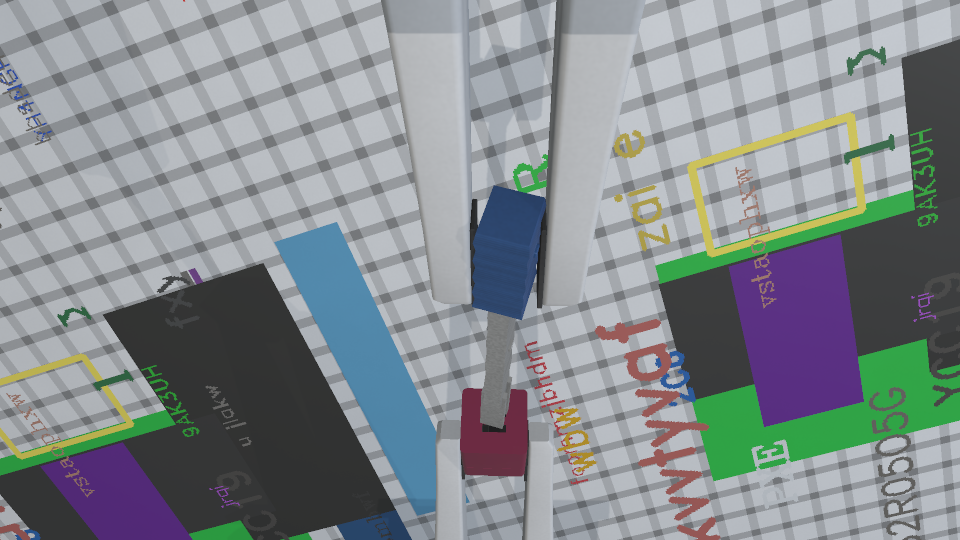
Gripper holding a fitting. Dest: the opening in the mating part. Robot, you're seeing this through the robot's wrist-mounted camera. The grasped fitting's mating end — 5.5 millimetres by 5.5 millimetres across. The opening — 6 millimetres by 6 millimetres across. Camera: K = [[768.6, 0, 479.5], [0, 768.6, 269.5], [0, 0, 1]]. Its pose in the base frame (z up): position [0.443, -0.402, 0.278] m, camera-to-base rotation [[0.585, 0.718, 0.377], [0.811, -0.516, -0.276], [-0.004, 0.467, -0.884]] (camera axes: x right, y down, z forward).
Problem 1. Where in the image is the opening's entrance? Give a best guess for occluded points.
[494, 420]
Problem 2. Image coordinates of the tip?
[494, 415]
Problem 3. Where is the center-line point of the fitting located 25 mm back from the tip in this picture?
[498, 370]
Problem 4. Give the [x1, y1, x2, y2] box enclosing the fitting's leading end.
[480, 402, 507, 429]
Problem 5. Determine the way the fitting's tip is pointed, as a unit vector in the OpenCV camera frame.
[-0.02, 0.55, 0.83]
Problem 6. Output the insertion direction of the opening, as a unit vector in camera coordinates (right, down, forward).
[0.02, 0.46, 0.89]
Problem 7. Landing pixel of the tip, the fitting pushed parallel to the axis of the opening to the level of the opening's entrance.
[494, 428]
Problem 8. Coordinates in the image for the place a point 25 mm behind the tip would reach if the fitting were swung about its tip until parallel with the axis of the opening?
[493, 381]
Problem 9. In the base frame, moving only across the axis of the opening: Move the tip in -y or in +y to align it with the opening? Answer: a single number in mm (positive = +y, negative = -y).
0.6
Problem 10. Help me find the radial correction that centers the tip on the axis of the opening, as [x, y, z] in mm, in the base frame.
[-1.0, 0.6, -1.7]
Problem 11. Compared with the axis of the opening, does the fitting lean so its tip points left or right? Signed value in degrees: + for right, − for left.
-2
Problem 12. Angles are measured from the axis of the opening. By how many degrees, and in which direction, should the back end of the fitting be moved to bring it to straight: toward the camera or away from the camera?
6°, toward the camera
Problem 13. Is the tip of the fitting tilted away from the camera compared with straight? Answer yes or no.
no
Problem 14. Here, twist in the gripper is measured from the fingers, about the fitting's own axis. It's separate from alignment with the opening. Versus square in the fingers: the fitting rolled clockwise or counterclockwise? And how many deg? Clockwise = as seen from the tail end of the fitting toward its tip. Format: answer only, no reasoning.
15° clockwise
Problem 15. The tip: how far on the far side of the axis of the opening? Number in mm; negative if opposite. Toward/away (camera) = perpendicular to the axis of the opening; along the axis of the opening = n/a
-2.1
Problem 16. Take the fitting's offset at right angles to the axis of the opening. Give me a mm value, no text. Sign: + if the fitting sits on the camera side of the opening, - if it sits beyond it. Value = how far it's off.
2.1
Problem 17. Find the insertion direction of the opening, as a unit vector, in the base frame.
[0.68, -0.46, -0.57]
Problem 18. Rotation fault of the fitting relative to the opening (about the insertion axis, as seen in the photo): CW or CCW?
CW
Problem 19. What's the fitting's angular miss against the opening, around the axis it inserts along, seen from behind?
15 degrees clockwise
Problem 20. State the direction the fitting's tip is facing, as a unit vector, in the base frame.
[0.70, -0.53, -0.48]
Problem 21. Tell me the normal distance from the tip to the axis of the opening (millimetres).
2.1
